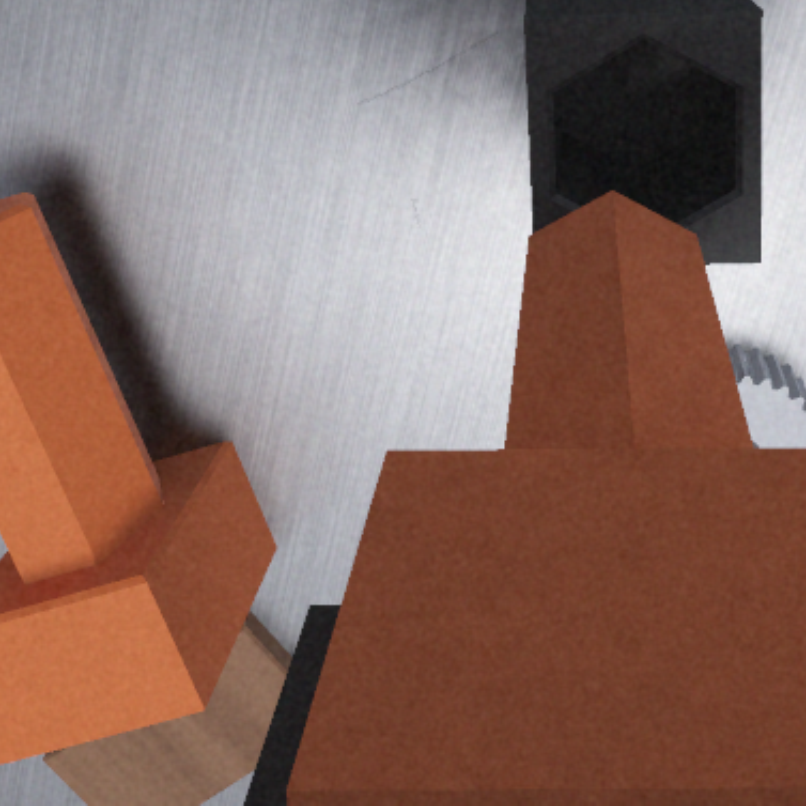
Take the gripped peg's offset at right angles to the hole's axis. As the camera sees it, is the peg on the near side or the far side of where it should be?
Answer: the far side
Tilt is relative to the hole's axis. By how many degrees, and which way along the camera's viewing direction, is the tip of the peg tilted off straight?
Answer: 3° toward the camera
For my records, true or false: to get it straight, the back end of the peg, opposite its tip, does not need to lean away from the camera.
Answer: True
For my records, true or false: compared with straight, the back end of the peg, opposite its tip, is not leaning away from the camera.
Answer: False
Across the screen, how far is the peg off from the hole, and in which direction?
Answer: 7.1 mm to the left
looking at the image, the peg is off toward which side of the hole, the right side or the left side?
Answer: the left side
